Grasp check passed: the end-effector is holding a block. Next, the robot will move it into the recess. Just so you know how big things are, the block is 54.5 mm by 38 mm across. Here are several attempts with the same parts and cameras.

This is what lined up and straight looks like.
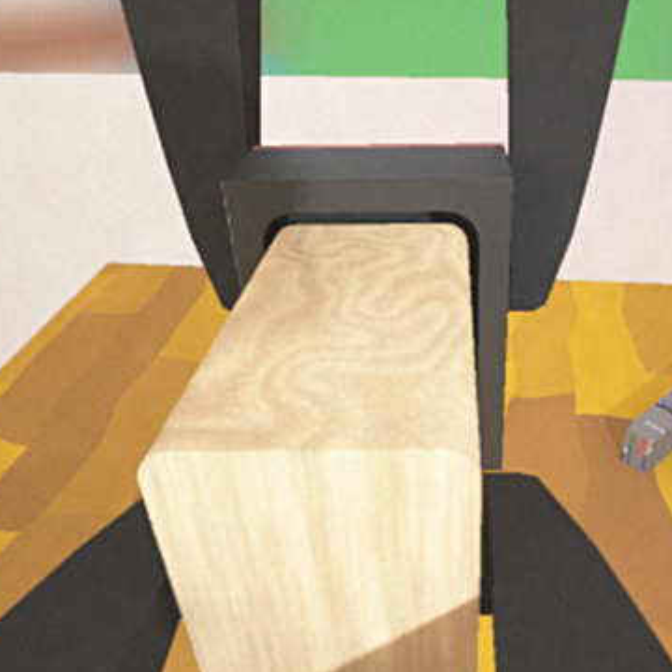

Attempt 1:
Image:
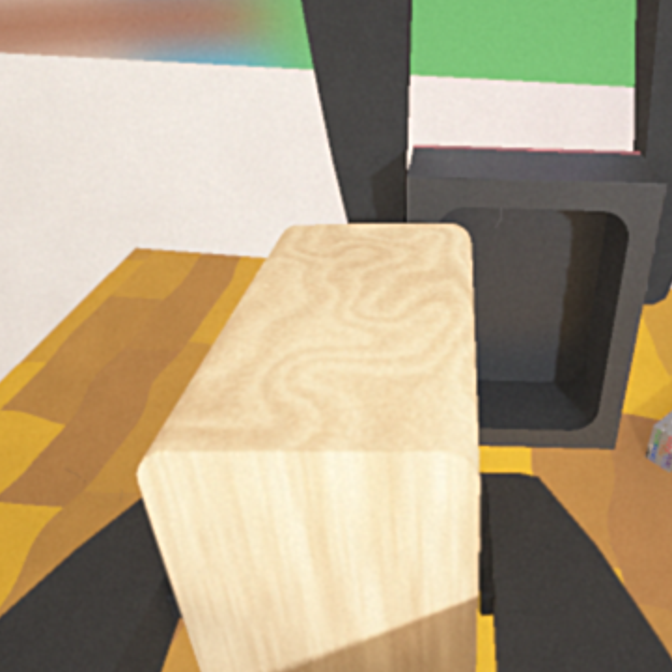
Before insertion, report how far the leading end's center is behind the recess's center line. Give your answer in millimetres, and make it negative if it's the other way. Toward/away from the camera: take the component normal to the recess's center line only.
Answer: -5.2
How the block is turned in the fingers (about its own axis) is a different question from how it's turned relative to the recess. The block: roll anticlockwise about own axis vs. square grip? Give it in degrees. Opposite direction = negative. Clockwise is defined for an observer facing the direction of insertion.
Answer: 0
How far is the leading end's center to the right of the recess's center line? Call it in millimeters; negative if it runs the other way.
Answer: -32.0

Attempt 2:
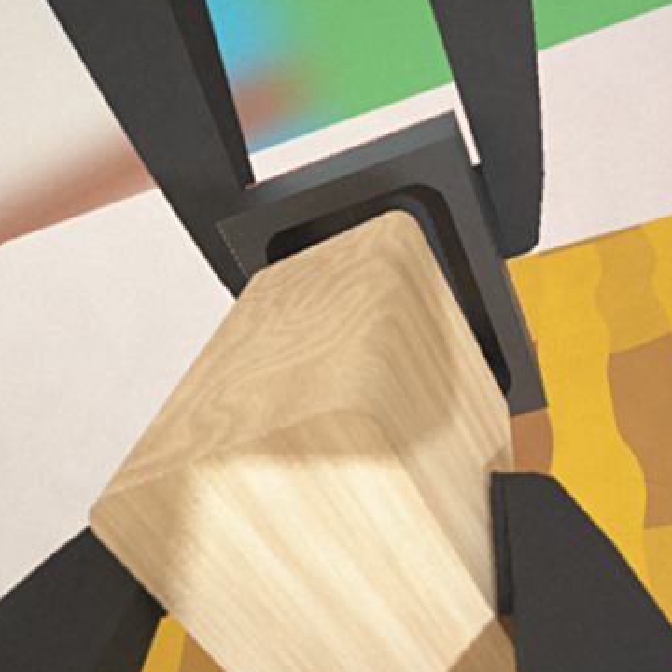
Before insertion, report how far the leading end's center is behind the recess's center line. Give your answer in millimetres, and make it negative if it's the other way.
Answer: -0.7
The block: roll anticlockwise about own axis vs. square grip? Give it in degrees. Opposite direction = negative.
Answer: 24
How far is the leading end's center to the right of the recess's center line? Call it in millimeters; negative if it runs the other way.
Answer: -1.3

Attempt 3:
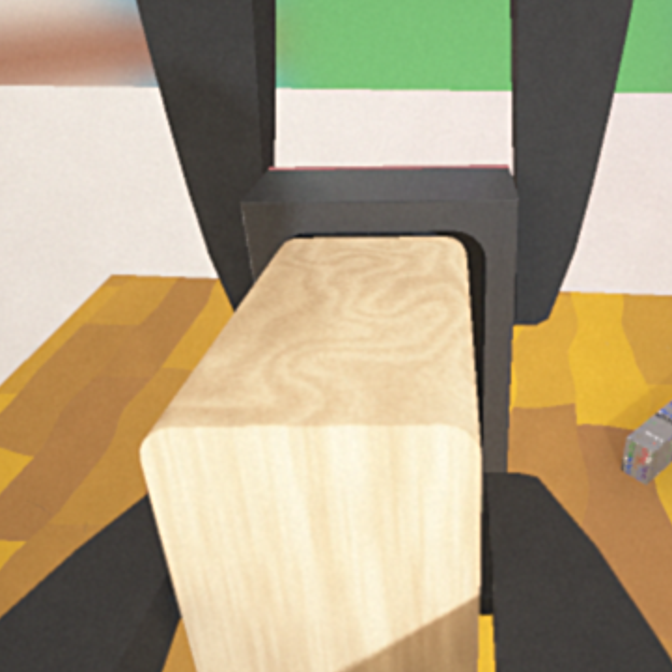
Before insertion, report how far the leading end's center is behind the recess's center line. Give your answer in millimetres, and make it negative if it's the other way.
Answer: -1.8
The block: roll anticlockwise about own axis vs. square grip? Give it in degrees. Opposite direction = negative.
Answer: 0
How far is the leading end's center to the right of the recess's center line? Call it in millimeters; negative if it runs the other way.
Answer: -2.2

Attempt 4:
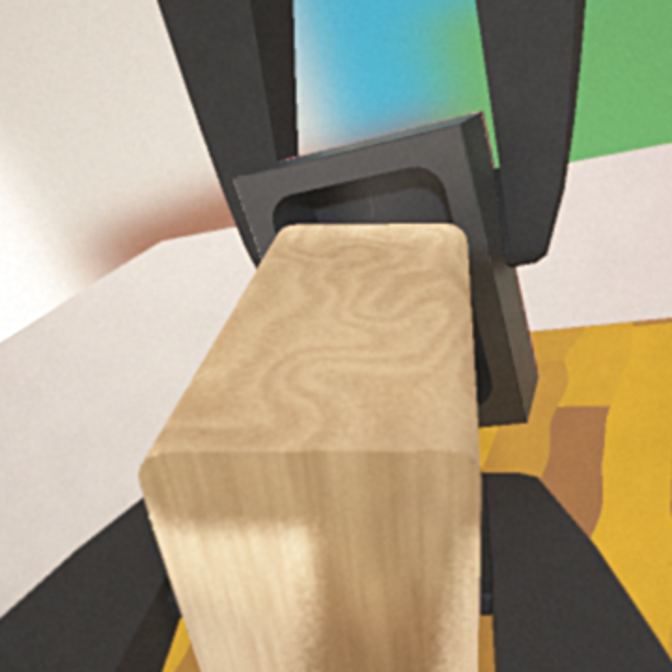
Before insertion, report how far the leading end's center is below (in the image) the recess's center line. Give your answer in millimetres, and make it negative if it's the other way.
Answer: 2.3
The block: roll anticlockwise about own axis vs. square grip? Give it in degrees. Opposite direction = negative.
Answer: 0
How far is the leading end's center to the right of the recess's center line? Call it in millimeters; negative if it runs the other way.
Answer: 4.3
